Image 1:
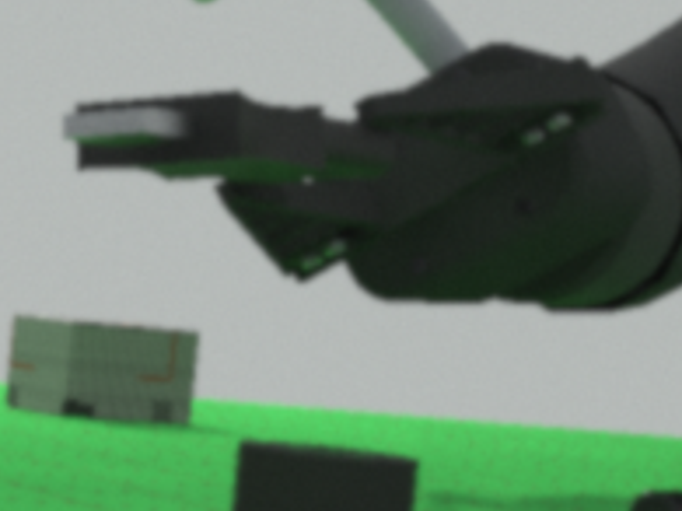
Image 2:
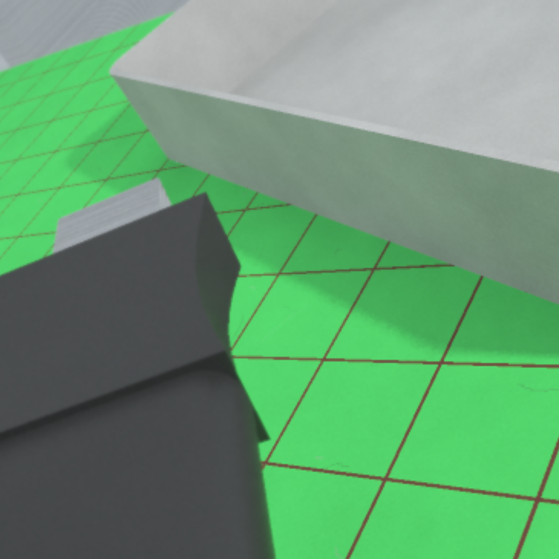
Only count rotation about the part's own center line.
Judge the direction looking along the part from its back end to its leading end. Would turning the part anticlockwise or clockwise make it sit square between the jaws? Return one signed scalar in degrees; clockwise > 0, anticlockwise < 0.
24.4
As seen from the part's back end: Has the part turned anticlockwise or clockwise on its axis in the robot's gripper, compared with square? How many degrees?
24.4° anticlockwise
